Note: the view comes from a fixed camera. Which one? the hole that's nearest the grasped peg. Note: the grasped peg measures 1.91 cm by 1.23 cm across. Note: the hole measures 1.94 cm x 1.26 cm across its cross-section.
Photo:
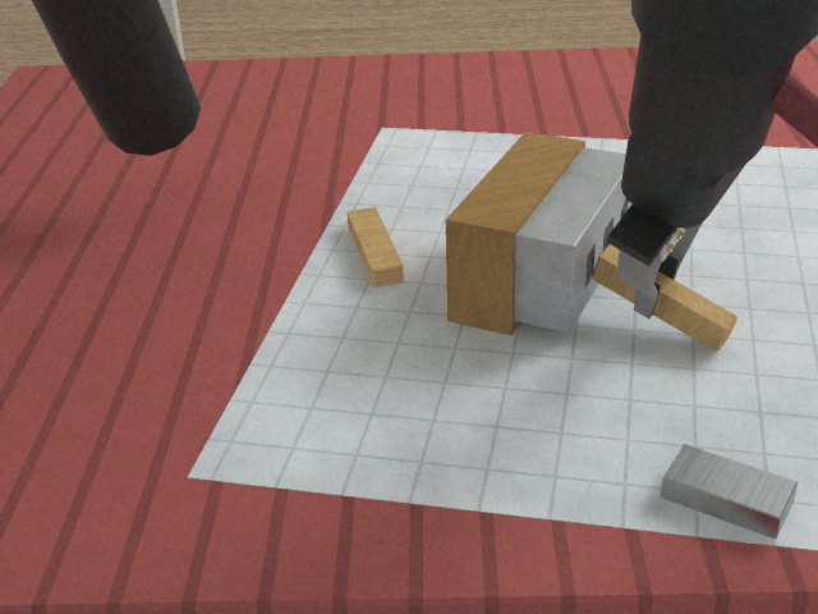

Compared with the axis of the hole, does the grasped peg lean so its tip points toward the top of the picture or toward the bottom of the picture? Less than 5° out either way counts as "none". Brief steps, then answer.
Tip at (600, 260)
50 mm back along its center line: (679, 306)
If it were straight, that would be at (690, 278)
The difference has a component of 30.0 px toward the bottom of the picture
At about 1.87 px/mm, that's 30.0 / 1.87 = 16.0 mm
Its rear end leans asin(16.0 / 50) = 19° that way, so its tip points toward the top of the picture
Answer: up

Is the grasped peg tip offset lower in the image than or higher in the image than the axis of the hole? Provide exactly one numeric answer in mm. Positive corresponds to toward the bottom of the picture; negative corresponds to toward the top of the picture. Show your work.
Tip at (600, 260), hole at (590, 266)
Gap along the axis ≈ 3.2 mm
Pushed straight in, it lands at (594, 259)
Its miss has a component of 6.9 px toward the top of the picture
Scale that way ≈ 1.82 px/mm
Offset = 6.9 / 1.82 = 3.8 mm
Answer: -3.8

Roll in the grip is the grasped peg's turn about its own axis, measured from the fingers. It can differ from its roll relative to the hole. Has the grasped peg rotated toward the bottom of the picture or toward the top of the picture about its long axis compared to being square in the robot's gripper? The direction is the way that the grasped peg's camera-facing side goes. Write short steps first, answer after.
Across its tip, its midline runs from (595, 265) to (604, 255)
Square in the fingers, that would run from (595, 267) to (604, 254)
So it's rolled about 16° toward the top of the picture
Answer: up

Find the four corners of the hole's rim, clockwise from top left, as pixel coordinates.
(594, 245), (592, 275), (585, 286), (587, 256)

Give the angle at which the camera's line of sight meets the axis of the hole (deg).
77°

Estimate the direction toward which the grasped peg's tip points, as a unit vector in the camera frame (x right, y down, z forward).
[-0.80, -0.51, 0.32]

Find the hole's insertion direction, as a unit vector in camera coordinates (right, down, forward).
[-0.90, -0.21, 0.37]
